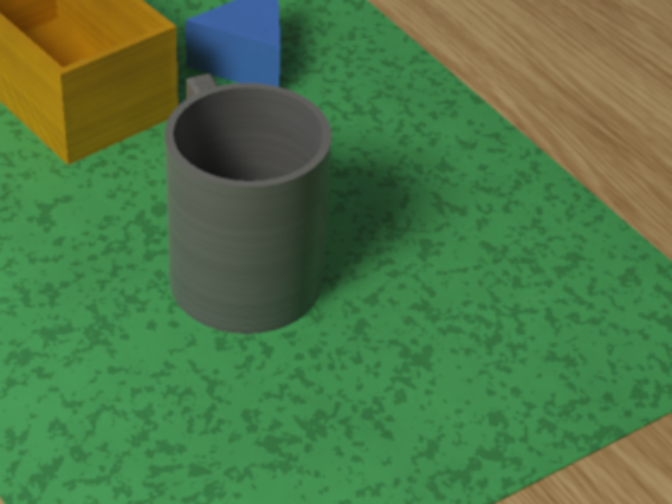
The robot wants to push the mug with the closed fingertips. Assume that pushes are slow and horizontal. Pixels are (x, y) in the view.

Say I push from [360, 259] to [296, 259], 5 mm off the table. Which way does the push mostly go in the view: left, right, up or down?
left

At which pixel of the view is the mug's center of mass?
[241, 209]

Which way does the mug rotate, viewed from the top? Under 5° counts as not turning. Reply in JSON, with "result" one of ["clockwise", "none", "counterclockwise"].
{"result": "none"}
